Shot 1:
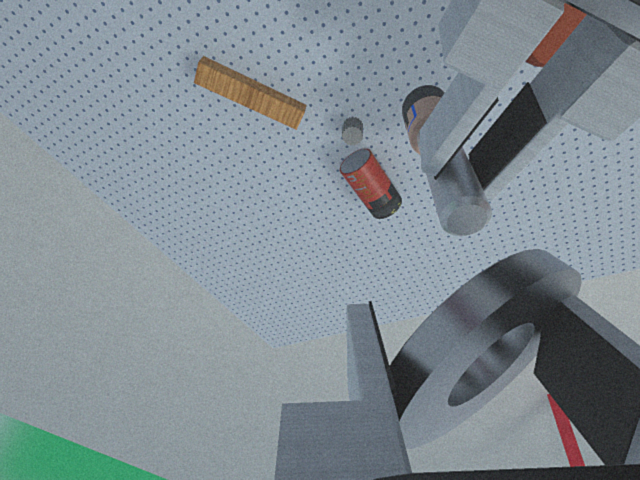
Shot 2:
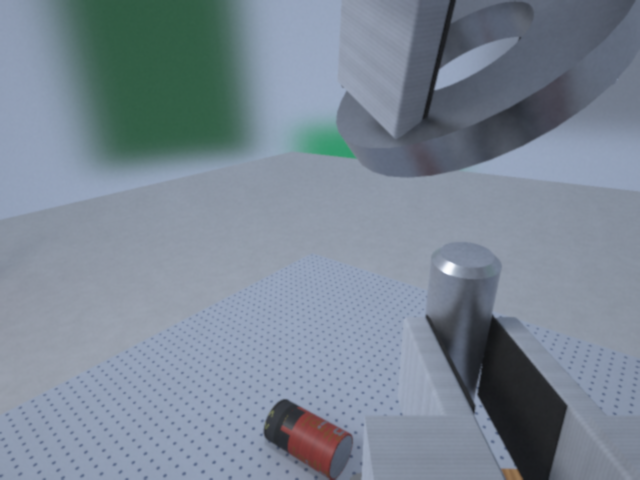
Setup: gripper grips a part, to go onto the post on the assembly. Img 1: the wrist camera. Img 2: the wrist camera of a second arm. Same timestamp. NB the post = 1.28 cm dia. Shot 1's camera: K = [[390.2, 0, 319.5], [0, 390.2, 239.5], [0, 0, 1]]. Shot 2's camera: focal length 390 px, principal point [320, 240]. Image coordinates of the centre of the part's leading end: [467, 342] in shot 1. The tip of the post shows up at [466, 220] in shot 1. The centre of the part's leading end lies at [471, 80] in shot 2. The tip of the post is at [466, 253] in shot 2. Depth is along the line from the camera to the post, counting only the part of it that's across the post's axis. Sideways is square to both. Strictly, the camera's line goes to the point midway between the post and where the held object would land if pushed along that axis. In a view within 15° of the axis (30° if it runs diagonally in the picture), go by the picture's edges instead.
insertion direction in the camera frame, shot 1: [0.06, -0.65, 0.76]
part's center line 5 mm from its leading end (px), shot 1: [485, 360]
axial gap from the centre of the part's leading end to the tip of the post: 29.7 mm
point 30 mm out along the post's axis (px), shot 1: [502, 314]

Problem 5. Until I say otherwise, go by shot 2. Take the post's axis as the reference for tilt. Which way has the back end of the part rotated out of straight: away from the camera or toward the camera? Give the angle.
Toward the camera, 24°

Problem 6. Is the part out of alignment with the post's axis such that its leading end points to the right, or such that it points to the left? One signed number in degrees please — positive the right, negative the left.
25

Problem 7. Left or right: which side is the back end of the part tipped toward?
Left
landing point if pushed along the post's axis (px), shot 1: [441, 249]
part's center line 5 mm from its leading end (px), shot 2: [461, 55]
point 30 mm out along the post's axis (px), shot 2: [492, 85]

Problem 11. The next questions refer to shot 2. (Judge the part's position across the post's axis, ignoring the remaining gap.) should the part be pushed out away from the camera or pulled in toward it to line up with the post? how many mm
pulled in toward the camera, 10.3 mm

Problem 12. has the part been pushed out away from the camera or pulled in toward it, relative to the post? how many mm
pushed out away from the camera, 10.3 mm
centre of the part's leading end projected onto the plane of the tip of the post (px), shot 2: [451, 228]

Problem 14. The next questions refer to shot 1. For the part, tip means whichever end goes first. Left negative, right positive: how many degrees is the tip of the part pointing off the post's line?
-31°
